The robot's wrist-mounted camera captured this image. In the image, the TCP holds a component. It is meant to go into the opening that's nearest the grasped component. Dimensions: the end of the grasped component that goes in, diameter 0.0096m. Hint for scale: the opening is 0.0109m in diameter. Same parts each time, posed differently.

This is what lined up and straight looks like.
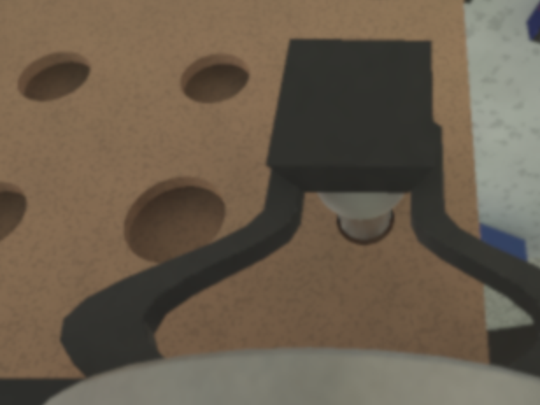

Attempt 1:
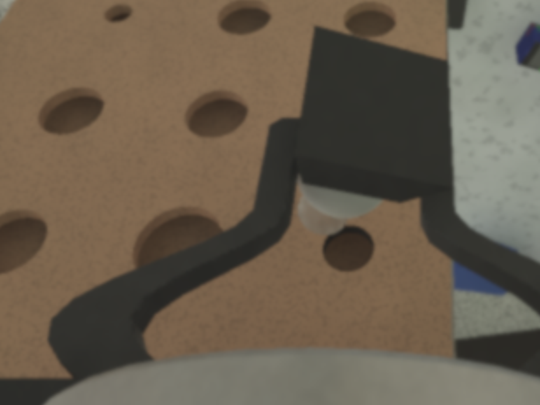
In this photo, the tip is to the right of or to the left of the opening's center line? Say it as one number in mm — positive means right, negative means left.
-4

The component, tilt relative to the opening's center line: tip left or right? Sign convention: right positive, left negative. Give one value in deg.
-19
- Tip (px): (322, 212)
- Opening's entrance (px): (348, 247)
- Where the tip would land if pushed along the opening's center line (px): (330, 260)

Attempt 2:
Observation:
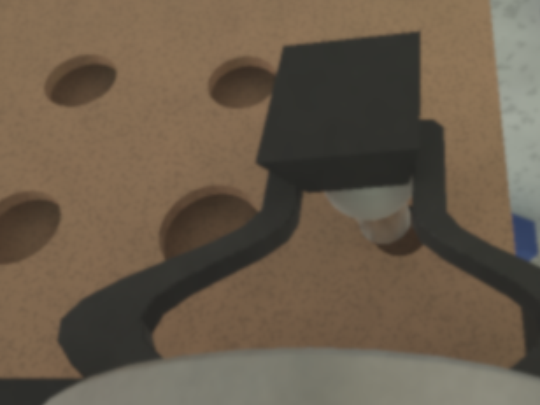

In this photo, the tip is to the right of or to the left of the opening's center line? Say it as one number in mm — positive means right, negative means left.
-3

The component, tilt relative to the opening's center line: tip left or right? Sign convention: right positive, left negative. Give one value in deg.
9
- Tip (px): (385, 222)
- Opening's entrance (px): (399, 229)
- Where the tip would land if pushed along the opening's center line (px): (386, 228)
